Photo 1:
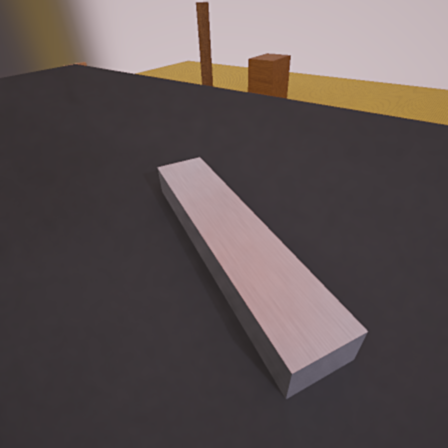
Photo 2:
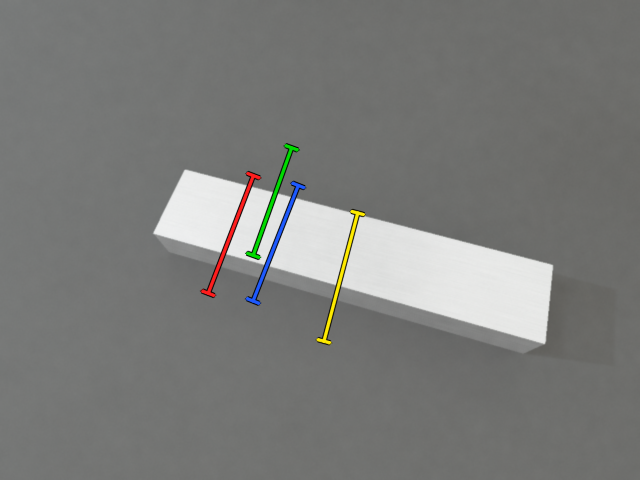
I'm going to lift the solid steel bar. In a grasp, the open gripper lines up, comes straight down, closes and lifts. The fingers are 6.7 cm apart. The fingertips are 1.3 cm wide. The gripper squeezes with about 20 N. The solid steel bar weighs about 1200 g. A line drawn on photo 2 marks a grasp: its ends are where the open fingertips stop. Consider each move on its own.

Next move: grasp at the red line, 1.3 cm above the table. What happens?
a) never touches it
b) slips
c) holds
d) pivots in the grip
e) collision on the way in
d

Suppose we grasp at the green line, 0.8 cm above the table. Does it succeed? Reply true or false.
false

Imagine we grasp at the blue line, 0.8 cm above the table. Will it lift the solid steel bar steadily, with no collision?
No
